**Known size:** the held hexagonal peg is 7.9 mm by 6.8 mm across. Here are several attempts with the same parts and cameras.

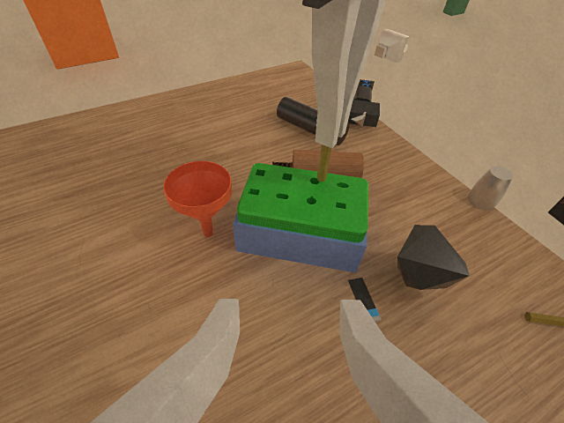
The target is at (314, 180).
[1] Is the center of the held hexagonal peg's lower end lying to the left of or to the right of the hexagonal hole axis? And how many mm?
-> right, 5 mm
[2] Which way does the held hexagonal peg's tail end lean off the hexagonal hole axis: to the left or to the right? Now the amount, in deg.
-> left, 1 degree
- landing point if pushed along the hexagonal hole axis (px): (320, 181)

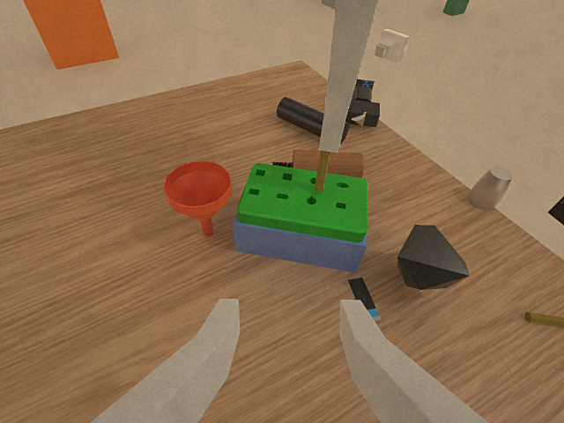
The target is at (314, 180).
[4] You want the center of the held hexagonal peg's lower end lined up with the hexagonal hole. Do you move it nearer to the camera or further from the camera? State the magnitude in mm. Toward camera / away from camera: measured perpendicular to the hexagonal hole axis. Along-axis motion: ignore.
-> further, 12 mm
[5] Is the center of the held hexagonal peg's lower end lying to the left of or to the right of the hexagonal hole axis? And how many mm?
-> right, 5 mm
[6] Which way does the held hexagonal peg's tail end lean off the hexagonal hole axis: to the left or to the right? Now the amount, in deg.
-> 0 degrees
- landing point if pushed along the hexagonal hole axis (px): (318, 191)

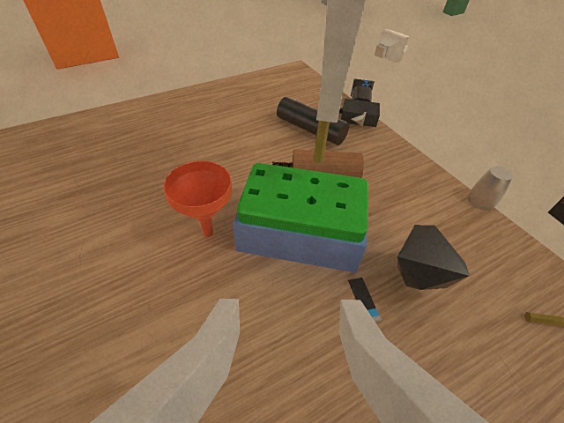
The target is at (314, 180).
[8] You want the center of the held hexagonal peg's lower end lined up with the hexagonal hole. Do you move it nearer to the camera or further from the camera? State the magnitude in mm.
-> 0 mm
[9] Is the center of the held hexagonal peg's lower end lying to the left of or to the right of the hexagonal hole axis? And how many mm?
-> 0 mm
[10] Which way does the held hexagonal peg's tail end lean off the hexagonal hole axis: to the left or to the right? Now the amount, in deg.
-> 0 degrees
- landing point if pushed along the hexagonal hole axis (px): (314, 180)

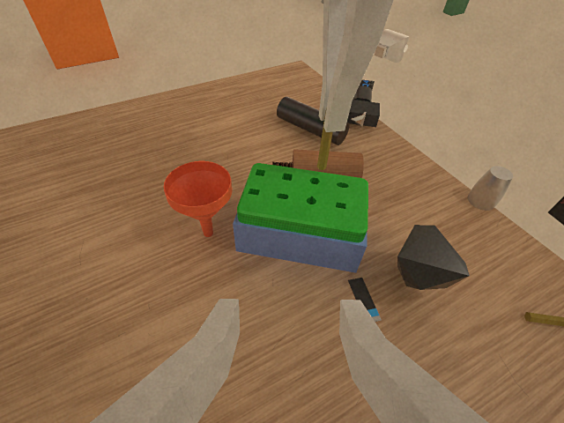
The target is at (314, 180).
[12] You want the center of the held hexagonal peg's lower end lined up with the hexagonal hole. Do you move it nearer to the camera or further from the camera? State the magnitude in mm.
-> nearer, 10 mm
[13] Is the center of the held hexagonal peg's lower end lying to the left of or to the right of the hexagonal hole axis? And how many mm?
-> right, 4 mm
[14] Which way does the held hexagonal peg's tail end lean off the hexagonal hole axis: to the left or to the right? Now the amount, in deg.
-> 0 degrees
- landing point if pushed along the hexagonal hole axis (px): (320, 173)

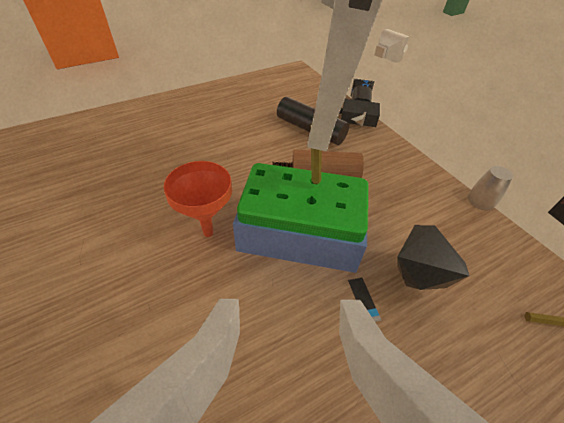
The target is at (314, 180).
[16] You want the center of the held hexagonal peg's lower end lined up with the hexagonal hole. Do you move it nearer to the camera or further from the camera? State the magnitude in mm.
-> further, 8 mm
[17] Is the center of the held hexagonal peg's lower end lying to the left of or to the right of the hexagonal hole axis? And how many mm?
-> right, 1 mm
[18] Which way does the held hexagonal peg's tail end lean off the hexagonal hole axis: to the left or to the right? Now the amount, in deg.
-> left, 6 degrees
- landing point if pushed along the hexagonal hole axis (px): (315, 187)

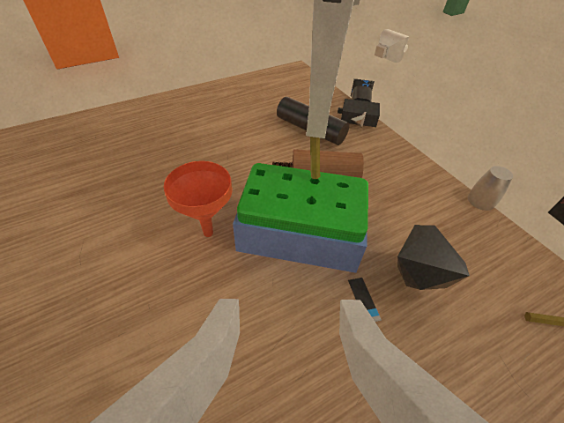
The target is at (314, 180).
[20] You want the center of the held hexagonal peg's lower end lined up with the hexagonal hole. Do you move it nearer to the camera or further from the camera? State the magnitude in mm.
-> nearer, 2 mm
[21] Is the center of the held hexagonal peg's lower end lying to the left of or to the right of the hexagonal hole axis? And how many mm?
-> 0 mm
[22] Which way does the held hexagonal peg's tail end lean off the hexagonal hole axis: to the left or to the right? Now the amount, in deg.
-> left, 8 degrees
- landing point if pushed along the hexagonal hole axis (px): (315, 179)

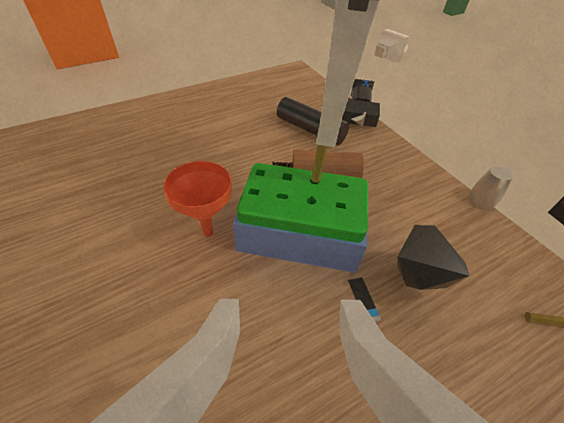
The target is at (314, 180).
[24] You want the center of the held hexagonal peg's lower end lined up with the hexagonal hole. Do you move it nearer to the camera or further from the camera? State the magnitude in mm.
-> nearer, 1 mm
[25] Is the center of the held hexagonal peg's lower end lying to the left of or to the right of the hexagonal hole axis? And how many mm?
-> right, 1 mm
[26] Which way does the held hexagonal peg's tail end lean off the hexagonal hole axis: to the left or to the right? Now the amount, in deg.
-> right, 2 degrees
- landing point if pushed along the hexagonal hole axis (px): (315, 180)

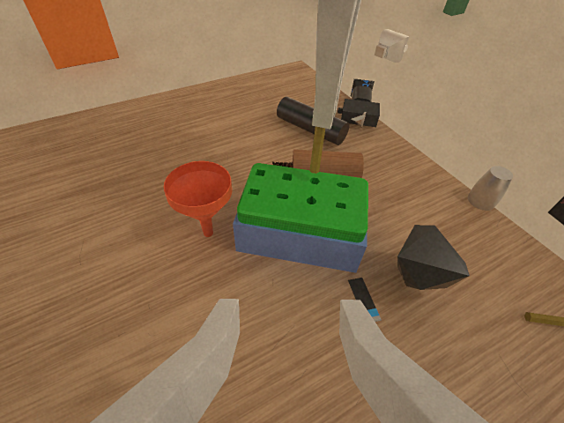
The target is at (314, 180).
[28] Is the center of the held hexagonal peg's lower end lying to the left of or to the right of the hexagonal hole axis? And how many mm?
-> left, 2 mm
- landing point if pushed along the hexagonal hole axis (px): (312, 180)
